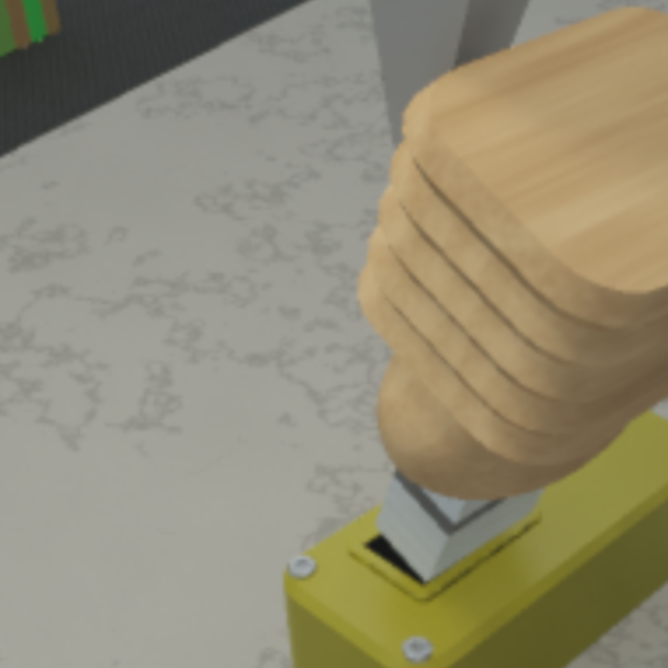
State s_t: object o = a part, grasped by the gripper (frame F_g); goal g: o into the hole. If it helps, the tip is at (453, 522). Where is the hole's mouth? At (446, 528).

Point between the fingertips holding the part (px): (594, 241)
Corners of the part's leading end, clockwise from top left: (377, 527), (478, 465), (525, 516), (426, 582)
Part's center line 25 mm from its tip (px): (489, 448)
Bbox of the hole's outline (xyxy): [361, 475, 527, 586]
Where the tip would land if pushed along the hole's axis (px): (452, 542)
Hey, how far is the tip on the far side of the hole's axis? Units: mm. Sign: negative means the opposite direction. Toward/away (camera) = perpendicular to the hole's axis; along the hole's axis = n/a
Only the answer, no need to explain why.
-4
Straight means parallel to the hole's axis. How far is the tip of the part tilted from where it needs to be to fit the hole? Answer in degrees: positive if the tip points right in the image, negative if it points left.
-14°
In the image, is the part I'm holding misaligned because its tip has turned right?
No
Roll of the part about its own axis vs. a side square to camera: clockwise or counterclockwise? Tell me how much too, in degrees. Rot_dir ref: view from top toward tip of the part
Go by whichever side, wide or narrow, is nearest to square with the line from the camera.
26° clockwise
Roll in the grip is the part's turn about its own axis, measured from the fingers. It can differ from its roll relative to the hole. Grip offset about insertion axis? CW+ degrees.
+18°
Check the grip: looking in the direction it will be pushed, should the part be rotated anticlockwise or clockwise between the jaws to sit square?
It should be rotated anticlockwise between the jaws.
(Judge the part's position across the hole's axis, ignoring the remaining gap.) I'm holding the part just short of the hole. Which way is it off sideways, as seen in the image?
Right.
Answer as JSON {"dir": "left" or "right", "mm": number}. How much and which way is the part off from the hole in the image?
{"dir": "right", "mm": 1}
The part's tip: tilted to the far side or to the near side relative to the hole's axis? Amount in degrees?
15° to the far side
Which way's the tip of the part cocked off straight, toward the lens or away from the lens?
Away
